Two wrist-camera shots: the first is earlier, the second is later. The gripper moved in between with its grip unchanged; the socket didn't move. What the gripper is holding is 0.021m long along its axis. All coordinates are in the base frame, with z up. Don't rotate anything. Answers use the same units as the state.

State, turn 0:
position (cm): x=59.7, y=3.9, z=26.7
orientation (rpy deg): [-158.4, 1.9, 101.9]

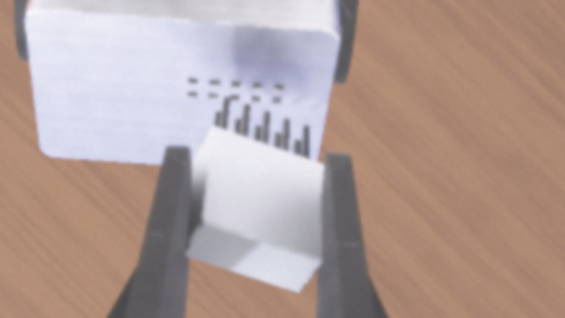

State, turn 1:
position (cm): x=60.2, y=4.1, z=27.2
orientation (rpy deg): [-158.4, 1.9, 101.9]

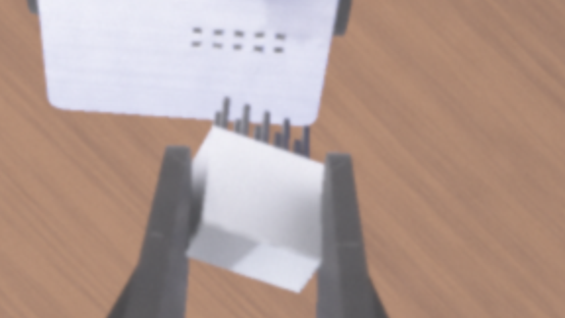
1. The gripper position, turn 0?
x=59.7, y=3.9, z=26.7
